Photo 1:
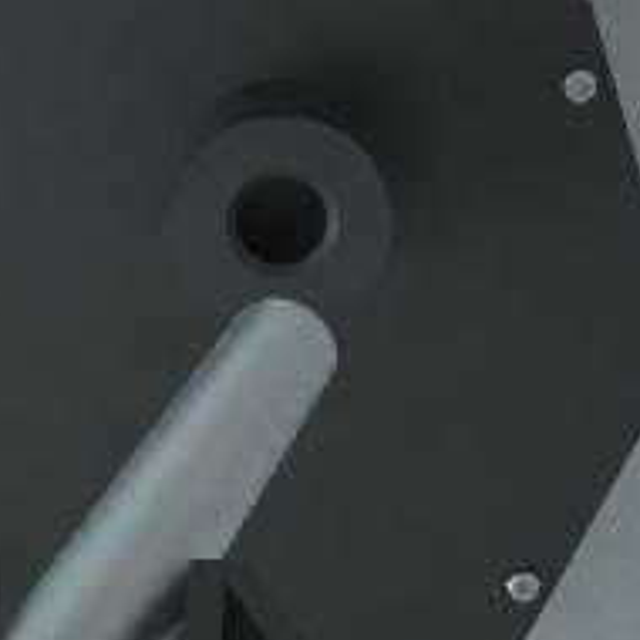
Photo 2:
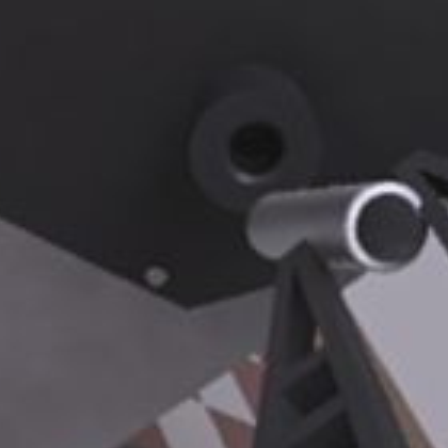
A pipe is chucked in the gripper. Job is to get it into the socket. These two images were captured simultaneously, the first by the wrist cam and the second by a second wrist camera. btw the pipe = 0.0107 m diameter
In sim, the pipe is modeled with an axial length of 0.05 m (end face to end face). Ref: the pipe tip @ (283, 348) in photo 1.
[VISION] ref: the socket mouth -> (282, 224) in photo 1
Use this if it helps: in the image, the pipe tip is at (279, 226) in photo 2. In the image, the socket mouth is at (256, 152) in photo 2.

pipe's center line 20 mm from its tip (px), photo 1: (201, 469)
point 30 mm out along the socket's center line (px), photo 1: (289, 317)
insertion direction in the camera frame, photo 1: [-0.11, -0.19, 0.98]
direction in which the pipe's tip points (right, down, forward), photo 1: [0.27, -0.33, 0.90]
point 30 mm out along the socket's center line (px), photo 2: (269, 208)
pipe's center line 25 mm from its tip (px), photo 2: (324, 226)
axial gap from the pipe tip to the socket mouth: 38.8 mm
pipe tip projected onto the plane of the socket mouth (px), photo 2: (260, 150)
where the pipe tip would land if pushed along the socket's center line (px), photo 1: (275, 221)
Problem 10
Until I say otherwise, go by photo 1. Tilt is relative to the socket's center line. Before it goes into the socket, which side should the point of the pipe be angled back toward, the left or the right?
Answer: It should be angled back toward the left.
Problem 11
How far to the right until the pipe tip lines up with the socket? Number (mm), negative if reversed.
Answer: 0.8
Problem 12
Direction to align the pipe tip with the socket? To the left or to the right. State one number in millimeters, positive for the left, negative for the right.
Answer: -0.8
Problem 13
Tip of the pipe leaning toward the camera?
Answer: Yes
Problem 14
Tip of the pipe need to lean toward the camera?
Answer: No
